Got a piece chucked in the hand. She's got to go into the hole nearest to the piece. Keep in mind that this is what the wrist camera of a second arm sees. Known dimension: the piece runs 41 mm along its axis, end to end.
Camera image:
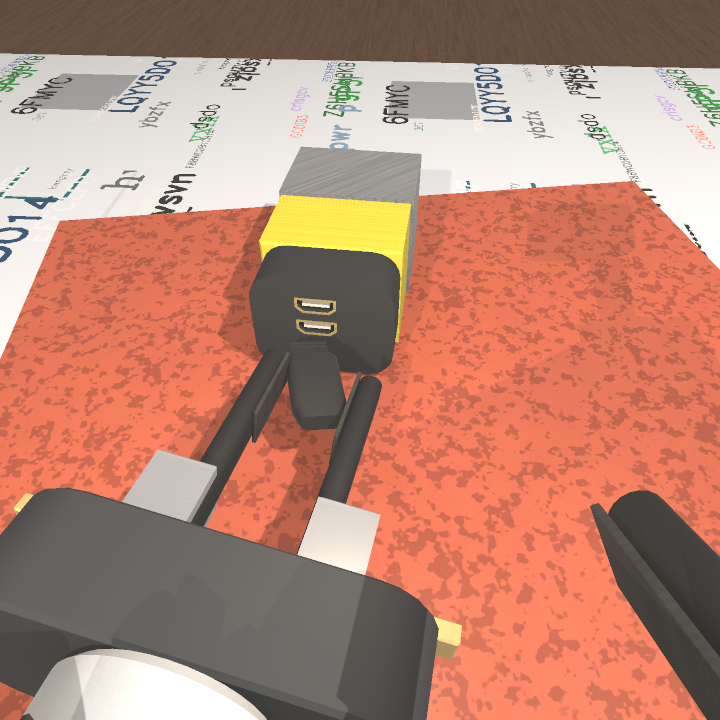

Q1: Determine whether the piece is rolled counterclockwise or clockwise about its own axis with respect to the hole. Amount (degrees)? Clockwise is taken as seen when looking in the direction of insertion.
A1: 7.8° clockwise

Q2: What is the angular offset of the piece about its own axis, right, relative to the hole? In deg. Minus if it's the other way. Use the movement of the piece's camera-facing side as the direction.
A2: 7.8

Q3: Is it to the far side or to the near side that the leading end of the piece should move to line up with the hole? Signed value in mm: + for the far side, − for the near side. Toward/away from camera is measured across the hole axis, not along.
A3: 1.5

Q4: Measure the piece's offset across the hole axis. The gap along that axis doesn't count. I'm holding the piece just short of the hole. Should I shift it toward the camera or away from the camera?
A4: I should shift it away from the camera.

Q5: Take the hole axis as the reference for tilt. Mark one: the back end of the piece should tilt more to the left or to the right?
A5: left

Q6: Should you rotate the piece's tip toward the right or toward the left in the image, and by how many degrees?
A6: Toward the right, 18.0°

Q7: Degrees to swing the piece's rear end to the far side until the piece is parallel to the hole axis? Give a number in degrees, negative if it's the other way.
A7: 5.3

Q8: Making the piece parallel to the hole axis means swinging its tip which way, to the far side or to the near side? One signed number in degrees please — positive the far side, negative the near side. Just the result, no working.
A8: -5.3

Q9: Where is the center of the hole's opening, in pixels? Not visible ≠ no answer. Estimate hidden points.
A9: (316, 328)

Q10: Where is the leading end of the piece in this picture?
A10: (307, 345)

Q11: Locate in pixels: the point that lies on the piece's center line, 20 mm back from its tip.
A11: (314, 380)

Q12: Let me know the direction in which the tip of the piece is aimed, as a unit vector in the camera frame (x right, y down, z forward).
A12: [-0.18, -0.68, 0.71]

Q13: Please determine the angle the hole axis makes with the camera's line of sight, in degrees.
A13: 42.3

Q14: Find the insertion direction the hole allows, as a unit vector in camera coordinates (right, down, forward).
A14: [0.14, -0.68, 0.72]

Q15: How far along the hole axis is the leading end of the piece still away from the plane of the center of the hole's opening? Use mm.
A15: 13.0 mm

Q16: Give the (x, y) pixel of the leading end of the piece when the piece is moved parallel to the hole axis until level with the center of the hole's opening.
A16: (314, 324)

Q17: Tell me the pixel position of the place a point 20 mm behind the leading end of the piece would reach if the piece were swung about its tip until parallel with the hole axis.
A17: (297, 380)
